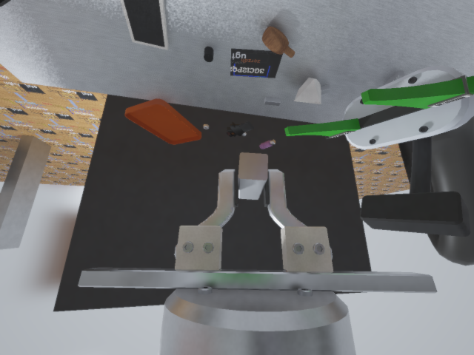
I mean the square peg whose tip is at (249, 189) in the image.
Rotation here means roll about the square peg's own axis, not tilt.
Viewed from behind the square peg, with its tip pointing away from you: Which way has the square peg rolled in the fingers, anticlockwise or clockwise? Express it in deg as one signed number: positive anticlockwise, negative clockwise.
-4

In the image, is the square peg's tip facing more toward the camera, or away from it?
Away

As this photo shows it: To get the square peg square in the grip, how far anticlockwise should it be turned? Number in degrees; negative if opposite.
4
